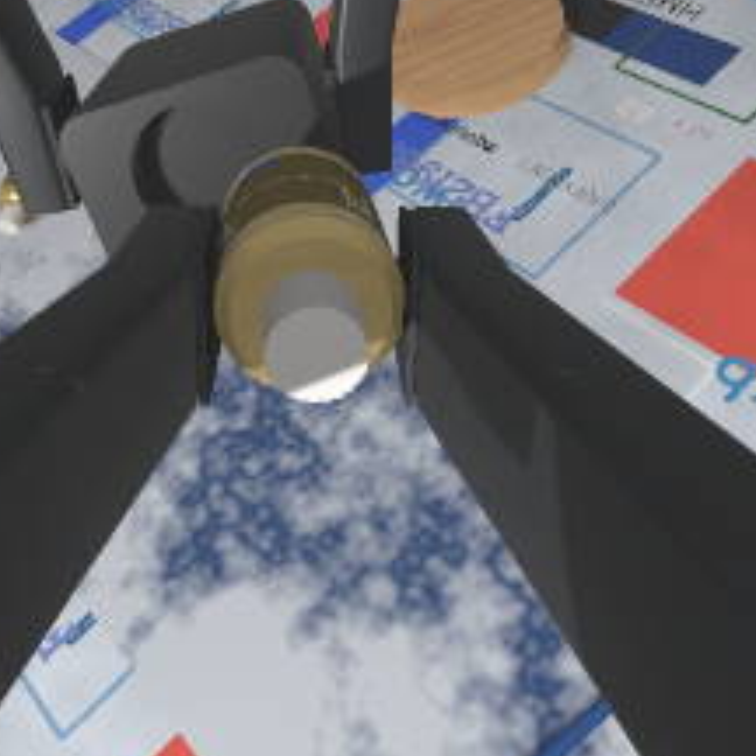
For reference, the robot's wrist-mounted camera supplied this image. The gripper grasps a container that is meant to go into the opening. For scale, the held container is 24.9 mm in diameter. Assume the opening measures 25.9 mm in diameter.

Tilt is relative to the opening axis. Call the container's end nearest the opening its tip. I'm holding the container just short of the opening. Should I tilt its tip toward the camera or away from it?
Toward the camera.

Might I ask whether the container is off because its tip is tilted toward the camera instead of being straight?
No

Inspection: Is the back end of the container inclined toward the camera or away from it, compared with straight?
The back end is inclined 5.5° toward the camera.

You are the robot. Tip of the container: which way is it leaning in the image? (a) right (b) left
b

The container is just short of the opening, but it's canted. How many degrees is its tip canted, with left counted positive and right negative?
+2.5°

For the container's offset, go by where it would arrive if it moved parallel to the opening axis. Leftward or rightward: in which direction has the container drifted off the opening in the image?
Rightward
